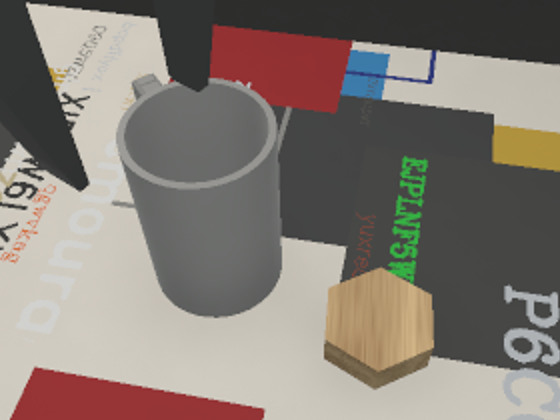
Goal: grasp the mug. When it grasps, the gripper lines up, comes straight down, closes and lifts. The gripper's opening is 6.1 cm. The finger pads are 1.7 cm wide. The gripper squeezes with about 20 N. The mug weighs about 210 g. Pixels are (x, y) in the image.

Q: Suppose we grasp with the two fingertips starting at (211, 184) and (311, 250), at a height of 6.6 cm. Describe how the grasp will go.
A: It's held firmly, and lifts cleanly.
